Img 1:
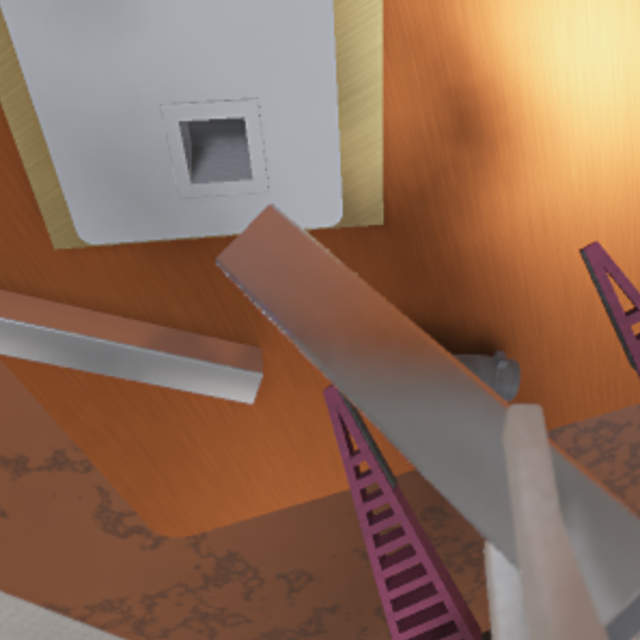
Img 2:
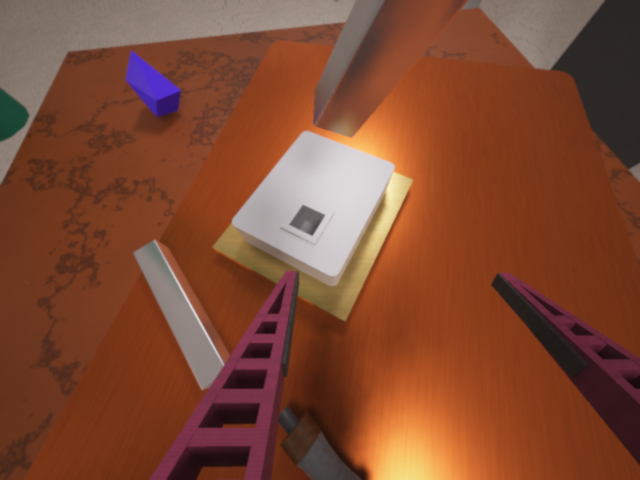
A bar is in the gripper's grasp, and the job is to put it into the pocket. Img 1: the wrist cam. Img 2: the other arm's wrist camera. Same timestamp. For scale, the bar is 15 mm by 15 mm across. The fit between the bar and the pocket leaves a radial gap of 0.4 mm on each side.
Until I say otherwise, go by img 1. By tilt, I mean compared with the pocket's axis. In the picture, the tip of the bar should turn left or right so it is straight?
right

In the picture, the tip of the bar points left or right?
left

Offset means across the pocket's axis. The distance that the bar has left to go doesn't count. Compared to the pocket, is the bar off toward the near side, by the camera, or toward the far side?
Toward the near side, 12.4 mm.

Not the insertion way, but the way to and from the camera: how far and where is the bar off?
12.4 mm too close to the camera

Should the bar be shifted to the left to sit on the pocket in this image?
Yes

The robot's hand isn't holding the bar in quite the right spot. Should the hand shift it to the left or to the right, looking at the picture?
It should shift it to the left.

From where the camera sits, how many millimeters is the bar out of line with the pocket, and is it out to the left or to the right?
9.2 mm, to the right

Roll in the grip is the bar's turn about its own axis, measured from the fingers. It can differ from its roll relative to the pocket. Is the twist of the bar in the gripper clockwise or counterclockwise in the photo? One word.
counterclockwise

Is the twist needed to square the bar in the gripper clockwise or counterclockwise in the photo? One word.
clockwise

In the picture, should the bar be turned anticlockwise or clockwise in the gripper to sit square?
clockwise

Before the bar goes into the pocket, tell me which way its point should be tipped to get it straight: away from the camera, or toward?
Toward

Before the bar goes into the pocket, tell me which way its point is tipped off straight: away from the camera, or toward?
Away

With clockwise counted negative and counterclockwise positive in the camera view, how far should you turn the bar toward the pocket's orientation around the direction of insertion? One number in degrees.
-29°
